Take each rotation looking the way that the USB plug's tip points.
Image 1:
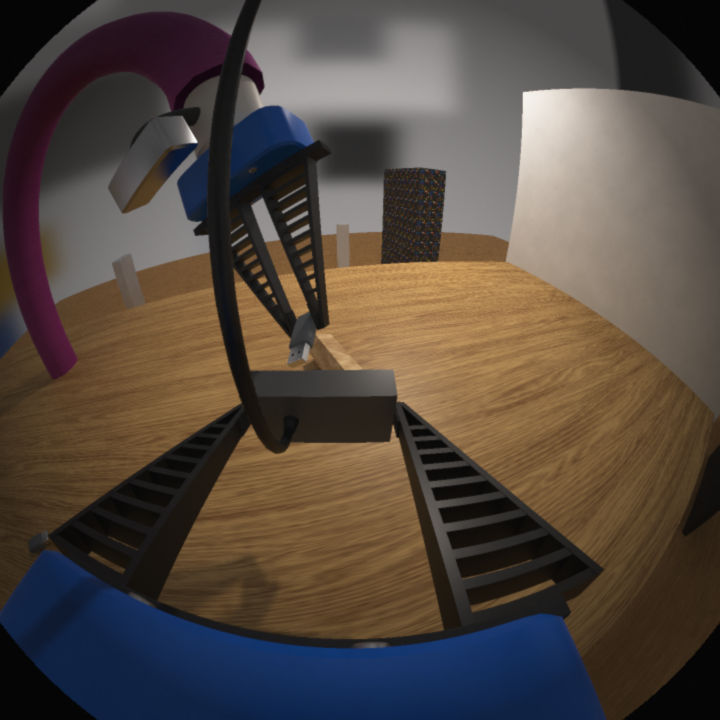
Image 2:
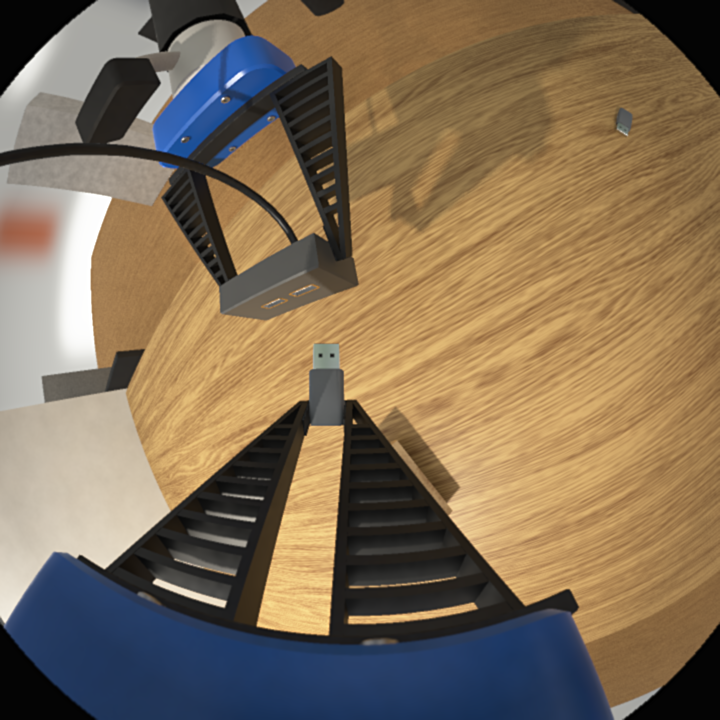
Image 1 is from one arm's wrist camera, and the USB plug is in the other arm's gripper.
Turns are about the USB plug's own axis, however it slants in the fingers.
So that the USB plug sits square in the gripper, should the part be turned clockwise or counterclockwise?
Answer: counterclockwise
